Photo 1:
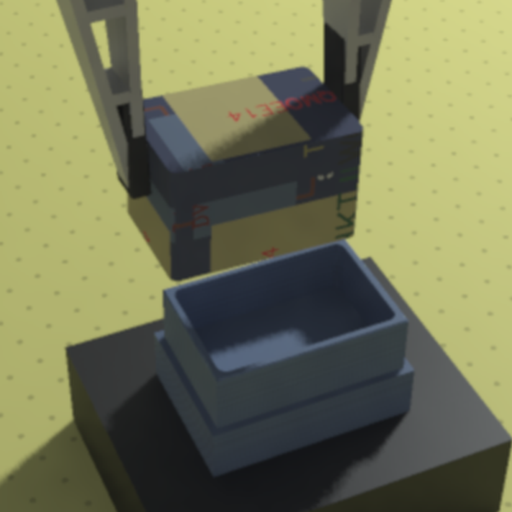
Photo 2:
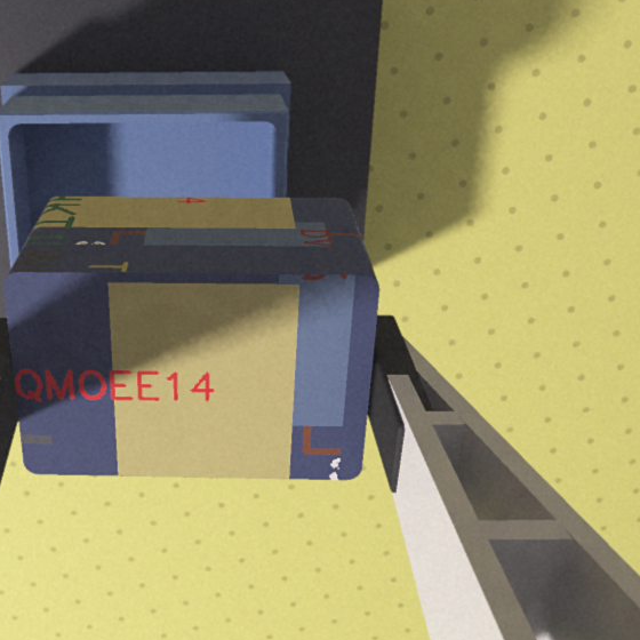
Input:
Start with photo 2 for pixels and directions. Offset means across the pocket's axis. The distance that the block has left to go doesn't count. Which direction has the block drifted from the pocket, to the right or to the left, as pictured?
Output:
It has drifted to the right.
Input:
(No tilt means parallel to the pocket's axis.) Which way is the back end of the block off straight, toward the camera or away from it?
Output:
Away from the camera, by 2°.
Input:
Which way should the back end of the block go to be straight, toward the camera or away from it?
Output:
Toward the camera, by 2°.
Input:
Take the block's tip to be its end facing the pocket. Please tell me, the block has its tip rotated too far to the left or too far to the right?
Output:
Too far to the right.
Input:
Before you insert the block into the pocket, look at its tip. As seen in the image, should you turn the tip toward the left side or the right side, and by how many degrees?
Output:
The left side, 2 degrees
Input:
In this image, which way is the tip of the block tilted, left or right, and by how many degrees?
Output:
Right, 2 degrees
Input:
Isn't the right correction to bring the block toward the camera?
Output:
Yes
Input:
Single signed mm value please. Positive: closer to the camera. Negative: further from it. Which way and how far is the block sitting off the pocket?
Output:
-5.1
